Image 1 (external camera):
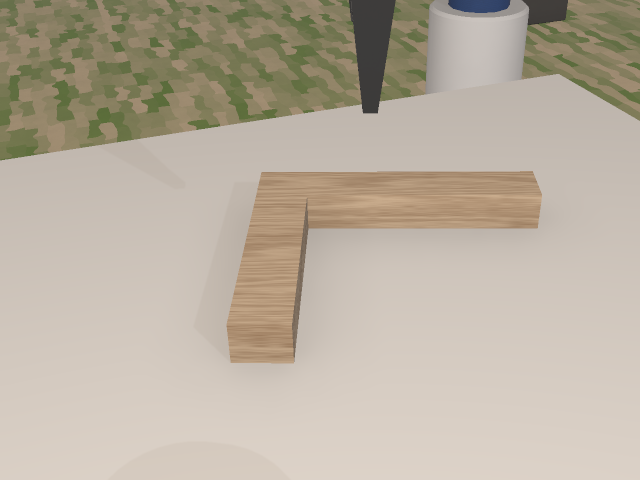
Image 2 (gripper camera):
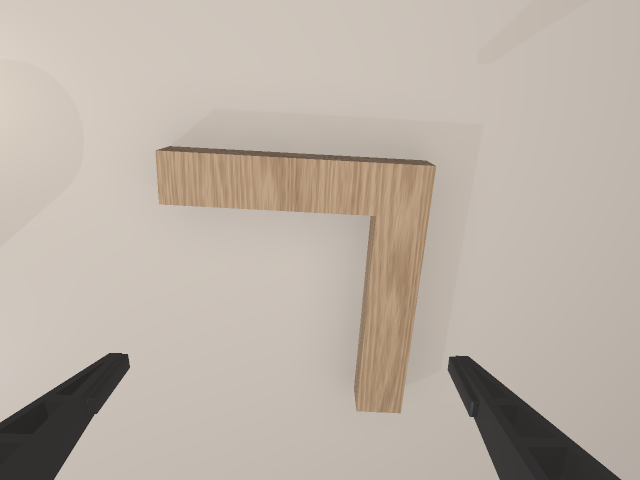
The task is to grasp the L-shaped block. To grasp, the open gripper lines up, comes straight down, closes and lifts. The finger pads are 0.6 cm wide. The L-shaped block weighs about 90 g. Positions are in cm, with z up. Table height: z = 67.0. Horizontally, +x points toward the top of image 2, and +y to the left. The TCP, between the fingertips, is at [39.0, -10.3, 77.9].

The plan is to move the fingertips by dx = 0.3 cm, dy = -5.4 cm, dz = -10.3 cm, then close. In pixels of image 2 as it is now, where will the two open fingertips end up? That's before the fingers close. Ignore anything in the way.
[302, 250] and [491, 251]

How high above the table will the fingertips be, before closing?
0.6 cm

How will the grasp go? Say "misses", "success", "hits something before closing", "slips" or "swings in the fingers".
success

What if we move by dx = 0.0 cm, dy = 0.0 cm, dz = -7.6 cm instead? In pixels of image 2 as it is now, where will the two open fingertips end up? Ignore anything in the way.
[194, 272] and [404, 274]
